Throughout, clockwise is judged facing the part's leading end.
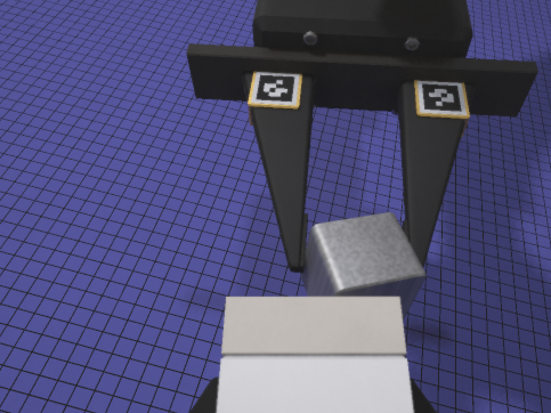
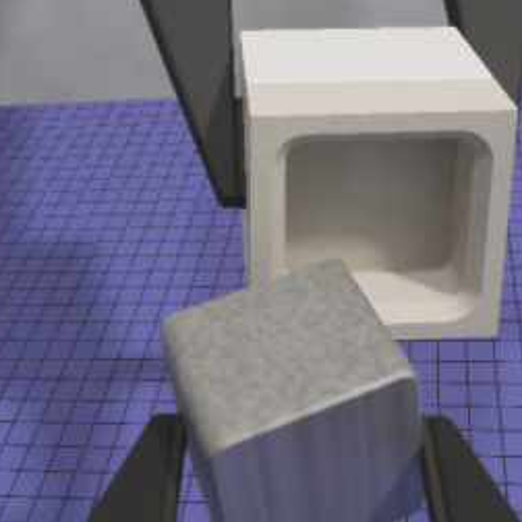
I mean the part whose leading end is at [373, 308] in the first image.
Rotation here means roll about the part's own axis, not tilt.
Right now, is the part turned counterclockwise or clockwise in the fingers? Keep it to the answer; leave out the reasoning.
Clockwise
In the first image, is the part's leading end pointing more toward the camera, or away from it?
Toward
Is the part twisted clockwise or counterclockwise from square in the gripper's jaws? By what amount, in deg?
7° clockwise
